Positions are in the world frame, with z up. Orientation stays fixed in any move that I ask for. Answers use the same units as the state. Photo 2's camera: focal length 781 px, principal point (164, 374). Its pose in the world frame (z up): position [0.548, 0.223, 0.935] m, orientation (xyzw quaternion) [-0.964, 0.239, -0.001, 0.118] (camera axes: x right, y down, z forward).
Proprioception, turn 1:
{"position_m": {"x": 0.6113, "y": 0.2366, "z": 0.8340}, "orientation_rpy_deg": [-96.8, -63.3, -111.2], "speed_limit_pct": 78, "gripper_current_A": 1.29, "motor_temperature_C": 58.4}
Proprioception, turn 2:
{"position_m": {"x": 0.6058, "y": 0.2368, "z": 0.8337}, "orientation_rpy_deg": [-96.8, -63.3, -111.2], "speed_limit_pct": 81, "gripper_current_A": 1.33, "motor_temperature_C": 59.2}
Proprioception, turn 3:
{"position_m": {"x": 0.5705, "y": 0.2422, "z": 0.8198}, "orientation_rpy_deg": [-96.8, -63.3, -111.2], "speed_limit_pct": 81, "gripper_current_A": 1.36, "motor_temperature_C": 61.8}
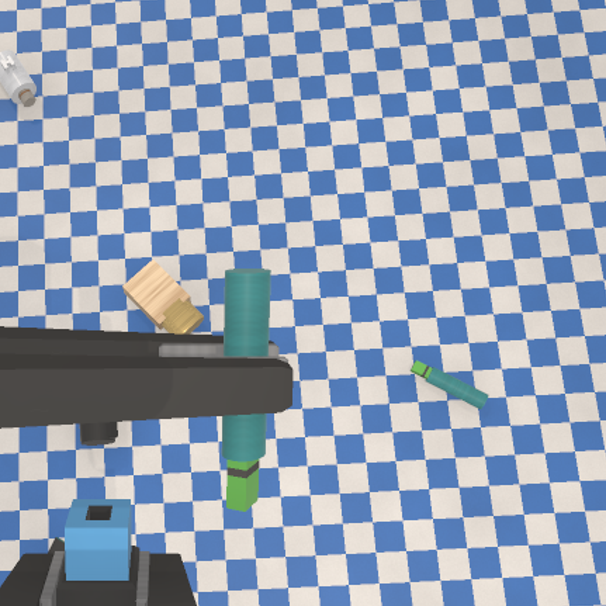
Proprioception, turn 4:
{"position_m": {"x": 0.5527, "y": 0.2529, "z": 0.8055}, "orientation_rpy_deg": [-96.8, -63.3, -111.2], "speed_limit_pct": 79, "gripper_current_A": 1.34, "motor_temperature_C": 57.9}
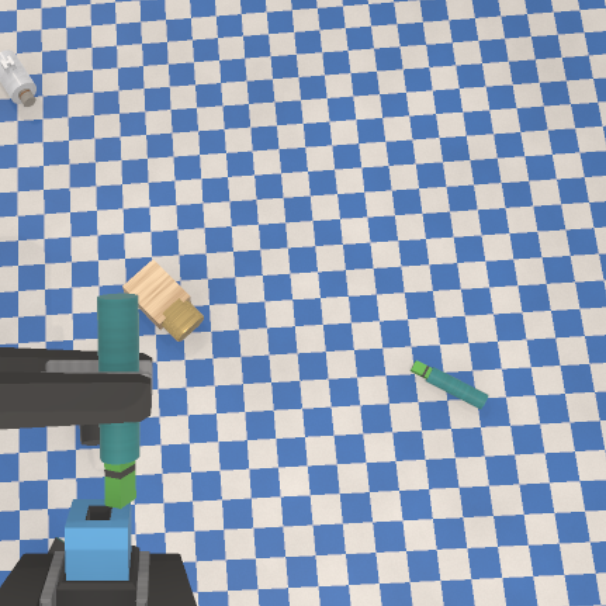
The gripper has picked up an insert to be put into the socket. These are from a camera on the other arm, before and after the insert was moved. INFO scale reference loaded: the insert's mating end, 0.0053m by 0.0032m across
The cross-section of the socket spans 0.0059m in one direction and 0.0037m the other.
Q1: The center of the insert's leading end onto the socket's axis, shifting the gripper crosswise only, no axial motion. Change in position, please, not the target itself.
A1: {"x": -0.0037, "y": 0.0002, "z": 0.0033}
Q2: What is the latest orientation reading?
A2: [-96.8, -63.3, -111.2]
